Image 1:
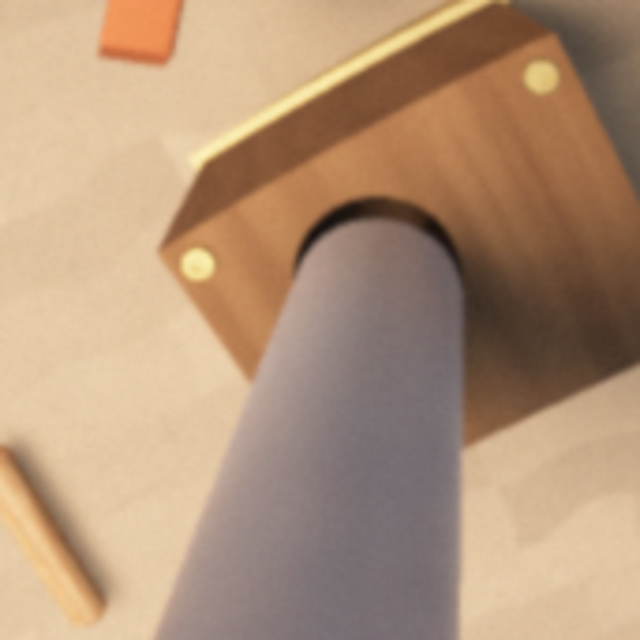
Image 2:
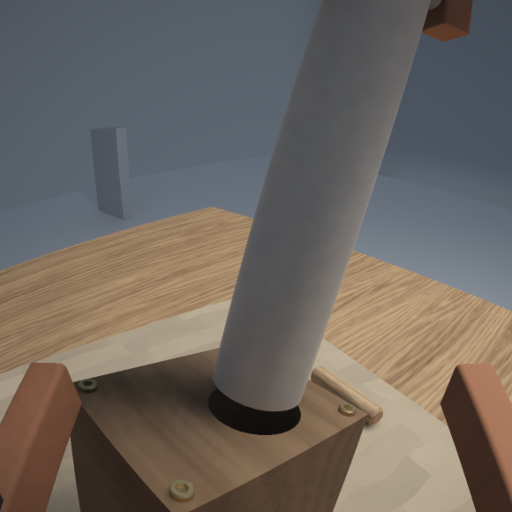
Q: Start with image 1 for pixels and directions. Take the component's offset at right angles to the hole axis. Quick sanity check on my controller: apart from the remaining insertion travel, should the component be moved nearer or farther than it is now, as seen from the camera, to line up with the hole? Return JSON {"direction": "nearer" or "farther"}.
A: {"direction": "nearer"}
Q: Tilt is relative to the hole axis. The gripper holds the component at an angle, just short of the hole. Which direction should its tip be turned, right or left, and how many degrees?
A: Left, 5.3 degrees
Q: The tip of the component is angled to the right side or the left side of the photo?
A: It is angled to the right side.
